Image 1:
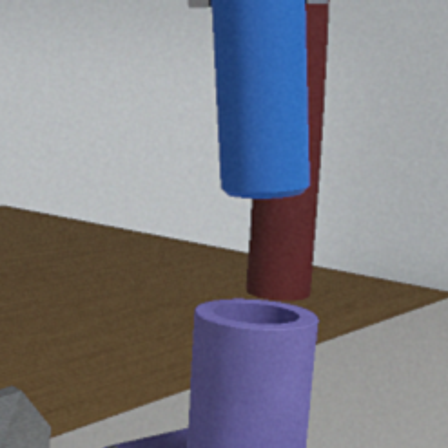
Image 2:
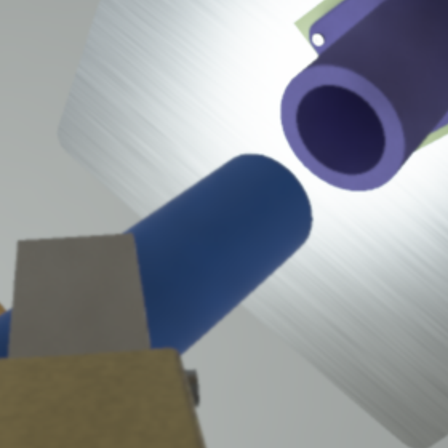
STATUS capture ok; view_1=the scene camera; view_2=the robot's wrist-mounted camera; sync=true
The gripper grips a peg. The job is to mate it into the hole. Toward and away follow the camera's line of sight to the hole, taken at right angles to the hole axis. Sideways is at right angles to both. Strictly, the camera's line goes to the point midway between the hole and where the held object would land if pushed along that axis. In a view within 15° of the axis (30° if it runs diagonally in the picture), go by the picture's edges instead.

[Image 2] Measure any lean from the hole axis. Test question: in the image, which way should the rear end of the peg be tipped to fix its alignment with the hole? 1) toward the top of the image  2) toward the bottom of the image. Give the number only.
2
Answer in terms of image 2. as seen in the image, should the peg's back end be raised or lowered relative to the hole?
it should be lowered.
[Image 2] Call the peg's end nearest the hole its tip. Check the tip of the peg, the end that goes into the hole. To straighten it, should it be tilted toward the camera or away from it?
Toward the camera
